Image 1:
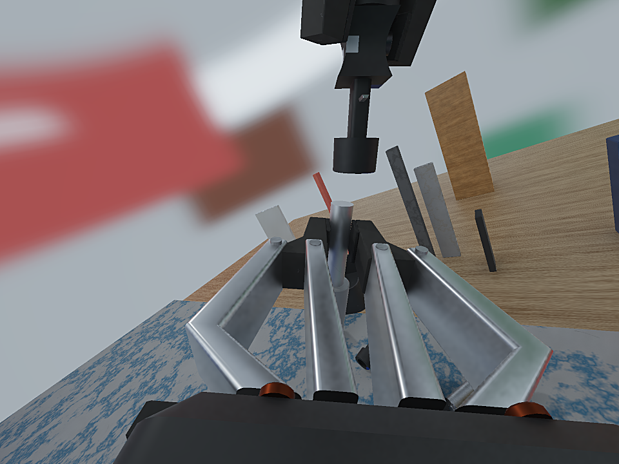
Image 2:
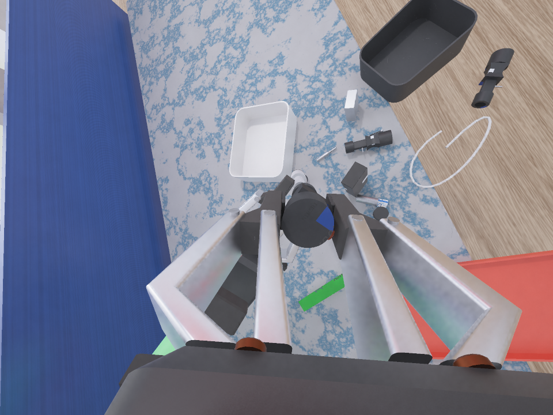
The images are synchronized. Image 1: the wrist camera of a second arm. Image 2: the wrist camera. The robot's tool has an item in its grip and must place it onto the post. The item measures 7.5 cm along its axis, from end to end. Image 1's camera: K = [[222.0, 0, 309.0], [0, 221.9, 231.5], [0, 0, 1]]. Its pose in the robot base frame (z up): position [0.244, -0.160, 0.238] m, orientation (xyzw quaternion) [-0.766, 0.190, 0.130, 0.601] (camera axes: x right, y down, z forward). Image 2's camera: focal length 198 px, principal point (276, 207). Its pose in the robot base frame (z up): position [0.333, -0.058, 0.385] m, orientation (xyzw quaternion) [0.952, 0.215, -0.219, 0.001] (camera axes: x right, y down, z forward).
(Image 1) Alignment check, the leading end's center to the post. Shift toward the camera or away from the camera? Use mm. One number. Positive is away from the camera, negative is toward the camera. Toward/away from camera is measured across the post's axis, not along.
0.2
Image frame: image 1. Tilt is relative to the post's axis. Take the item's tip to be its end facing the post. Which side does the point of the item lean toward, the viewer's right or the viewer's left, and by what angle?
The viewer's right, 2.8°
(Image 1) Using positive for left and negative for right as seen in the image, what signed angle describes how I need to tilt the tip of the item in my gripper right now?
2.8°
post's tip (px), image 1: (342, 203)
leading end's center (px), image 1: (353, 171)
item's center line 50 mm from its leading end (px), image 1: (363, 40)
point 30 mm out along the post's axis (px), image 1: (349, 139)
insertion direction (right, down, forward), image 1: [-0.05, 0.92, 0.38]
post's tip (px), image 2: (300, 188)
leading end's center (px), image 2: (304, 194)
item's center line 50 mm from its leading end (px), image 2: (305, 210)
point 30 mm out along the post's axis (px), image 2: (301, 195)
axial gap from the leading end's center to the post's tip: 16.2 mm
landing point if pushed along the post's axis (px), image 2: (303, 191)
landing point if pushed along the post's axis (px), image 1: (349, 204)
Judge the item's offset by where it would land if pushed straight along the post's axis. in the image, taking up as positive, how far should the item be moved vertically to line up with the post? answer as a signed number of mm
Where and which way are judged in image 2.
+2.6 mm
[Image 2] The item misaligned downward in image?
Yes
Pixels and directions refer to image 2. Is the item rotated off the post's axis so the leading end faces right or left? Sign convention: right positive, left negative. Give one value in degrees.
2.2
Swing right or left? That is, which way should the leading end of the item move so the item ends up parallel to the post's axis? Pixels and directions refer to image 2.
left
